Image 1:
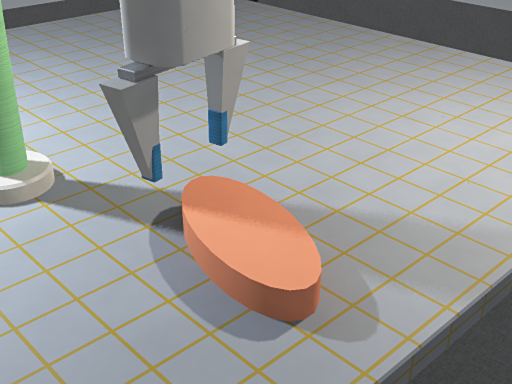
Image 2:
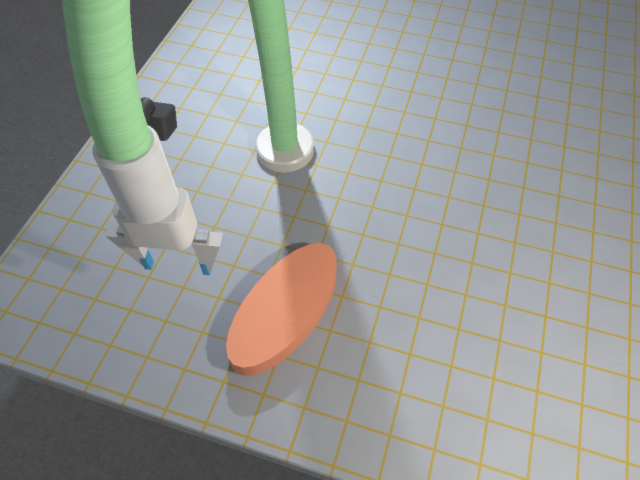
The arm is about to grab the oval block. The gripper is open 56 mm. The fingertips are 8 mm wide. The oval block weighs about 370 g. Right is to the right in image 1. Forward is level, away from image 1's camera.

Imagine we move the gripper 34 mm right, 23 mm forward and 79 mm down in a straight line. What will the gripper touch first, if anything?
Nothing
